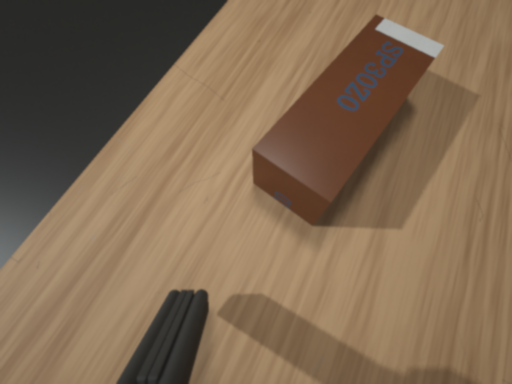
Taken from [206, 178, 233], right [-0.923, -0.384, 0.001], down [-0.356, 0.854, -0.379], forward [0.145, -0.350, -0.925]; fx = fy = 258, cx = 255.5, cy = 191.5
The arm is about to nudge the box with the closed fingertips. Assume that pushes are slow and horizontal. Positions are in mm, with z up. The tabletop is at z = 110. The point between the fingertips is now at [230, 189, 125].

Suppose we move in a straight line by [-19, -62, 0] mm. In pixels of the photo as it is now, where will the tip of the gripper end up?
[289, 183]

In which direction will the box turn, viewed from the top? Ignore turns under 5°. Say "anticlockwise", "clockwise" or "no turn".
no turn
